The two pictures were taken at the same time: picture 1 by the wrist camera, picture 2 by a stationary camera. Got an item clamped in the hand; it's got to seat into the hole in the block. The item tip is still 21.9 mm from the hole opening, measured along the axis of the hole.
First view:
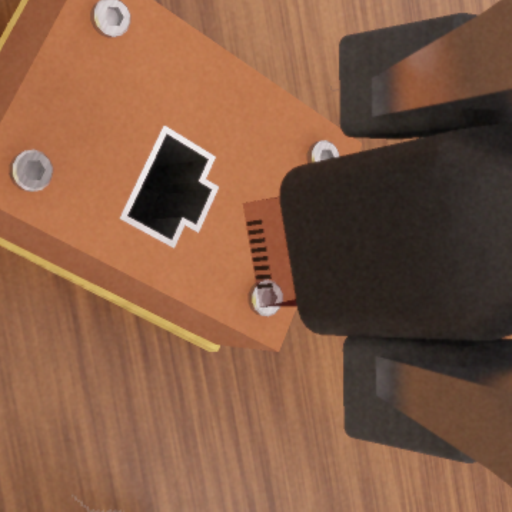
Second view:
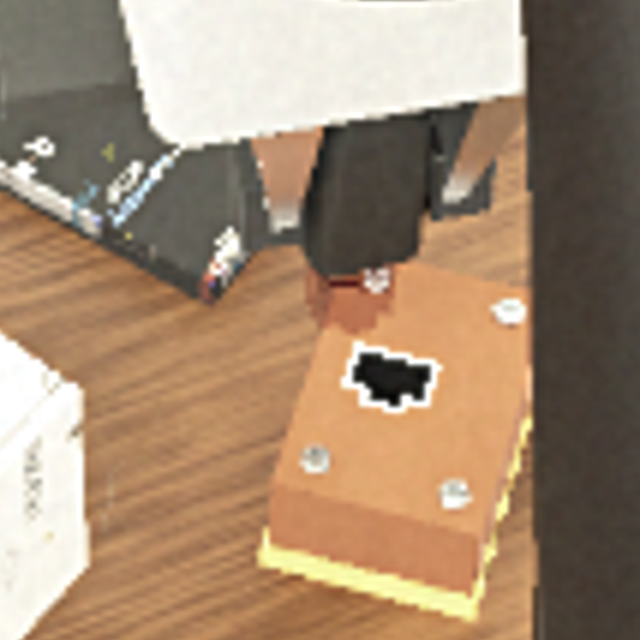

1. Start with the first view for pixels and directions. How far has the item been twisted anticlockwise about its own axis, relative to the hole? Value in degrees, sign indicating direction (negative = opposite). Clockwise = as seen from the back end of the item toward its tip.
36
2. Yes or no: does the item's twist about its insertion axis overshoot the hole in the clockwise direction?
No
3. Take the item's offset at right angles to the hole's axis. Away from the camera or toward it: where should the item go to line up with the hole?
Toward it
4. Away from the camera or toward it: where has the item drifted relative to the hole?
Away from it
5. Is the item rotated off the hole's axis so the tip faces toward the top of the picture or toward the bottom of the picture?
down
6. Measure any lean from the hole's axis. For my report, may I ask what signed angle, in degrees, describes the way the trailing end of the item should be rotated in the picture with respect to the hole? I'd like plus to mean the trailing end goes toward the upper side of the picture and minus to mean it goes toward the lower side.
-3°
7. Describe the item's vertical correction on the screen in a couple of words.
Move it up
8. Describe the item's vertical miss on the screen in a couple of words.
Too far down
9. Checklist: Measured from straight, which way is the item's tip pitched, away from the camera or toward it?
The tip is pitched 5° away from the camera.
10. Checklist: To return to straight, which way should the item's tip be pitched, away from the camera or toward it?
The tip should be pitched 5° toward the camera.
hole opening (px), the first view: [169, 186]
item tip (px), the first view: [276, 250]
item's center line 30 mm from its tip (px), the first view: [434, 234]
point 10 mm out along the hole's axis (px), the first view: [208, 182]
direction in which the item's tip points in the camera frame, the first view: [-0.58, 0.11, 0.81]
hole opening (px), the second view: [391, 375]
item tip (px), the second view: [347, 306]
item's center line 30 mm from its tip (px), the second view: [362, 168]
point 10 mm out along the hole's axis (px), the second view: [394, 336]
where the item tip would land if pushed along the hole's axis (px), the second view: [341, 392]
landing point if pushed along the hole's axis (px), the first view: [182, 251]
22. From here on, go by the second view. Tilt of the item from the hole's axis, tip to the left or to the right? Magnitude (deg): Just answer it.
left, 1°
